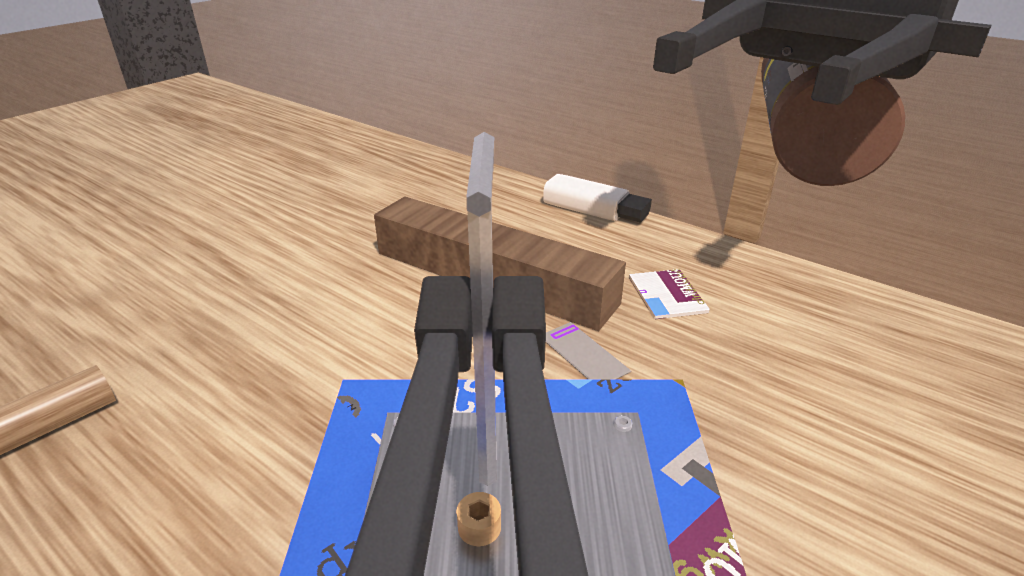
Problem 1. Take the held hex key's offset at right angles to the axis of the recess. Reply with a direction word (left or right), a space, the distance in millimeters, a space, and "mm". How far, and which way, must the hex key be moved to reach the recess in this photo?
left 3 mm
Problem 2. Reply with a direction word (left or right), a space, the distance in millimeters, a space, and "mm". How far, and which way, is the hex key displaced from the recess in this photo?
right 3 mm
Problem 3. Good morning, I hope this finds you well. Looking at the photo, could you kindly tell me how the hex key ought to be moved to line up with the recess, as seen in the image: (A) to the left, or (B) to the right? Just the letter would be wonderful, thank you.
A
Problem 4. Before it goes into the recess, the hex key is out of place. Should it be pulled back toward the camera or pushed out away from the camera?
Pulled back
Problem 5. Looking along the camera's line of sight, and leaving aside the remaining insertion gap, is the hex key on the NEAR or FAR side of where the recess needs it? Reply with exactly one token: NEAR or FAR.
FAR
